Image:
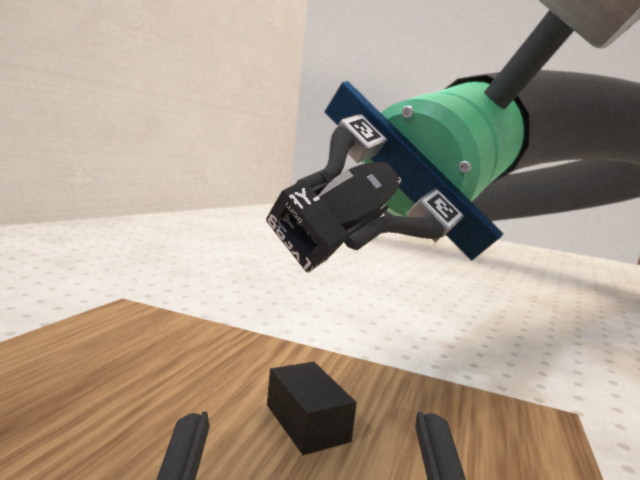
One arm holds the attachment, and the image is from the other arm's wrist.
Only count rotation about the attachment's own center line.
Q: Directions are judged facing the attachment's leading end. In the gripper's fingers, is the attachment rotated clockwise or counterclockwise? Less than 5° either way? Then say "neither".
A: neither
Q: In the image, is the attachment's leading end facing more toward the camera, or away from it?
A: Toward
